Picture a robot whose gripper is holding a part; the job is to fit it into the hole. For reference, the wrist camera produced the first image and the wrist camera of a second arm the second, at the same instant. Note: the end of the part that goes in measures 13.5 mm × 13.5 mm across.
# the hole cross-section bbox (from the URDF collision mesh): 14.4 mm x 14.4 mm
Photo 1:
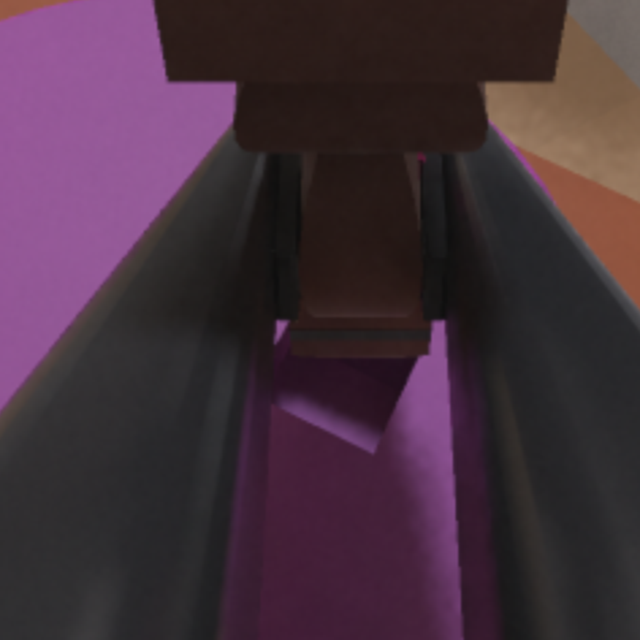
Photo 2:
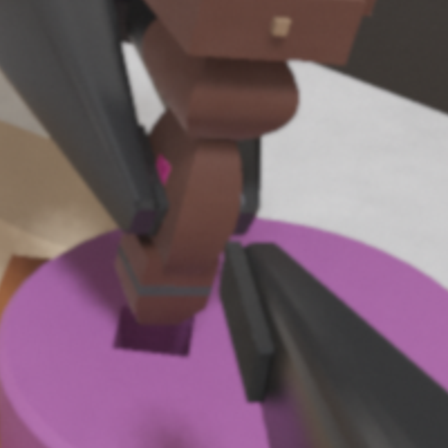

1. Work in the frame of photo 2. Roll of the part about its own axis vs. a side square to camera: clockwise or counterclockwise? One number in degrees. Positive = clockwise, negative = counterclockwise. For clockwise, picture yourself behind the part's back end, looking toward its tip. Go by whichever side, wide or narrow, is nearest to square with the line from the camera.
-26
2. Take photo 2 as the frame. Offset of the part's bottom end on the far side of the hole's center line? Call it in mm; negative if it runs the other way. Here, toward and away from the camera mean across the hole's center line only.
-2
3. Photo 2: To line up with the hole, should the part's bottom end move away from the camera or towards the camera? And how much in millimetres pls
2 mm away
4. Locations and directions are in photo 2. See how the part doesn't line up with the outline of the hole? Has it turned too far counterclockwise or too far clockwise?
counterclockwise
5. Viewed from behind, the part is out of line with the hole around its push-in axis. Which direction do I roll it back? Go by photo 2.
Clockwise
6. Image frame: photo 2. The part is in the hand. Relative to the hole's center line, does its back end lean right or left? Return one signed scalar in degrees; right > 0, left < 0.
10
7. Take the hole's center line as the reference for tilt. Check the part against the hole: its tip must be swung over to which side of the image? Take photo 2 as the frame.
Right
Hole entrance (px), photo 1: (339, 367)
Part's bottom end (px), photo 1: (360, 324)
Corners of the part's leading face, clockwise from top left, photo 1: (323, 292), (397, 292), (398, 357), (322, 357)
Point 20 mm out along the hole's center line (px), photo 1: (370, 276)
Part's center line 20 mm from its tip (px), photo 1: (360, 215)
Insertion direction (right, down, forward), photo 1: [-0.16, 0.56, 0.81]
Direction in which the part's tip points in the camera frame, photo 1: [0.00, 0.61, 0.79]
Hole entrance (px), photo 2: (154, 330)
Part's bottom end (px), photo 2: (152, 311)
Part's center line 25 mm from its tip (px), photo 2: (183, 195)
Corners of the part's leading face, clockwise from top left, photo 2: (127, 299), (166, 299), (178, 324), (138, 324)
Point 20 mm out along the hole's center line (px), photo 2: (159, 241)
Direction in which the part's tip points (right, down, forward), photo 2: [-0.14, 0.82, 0.55]
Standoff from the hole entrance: 6 mm
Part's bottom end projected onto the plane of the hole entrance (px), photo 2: (151, 337)
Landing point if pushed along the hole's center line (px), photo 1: (351, 350)
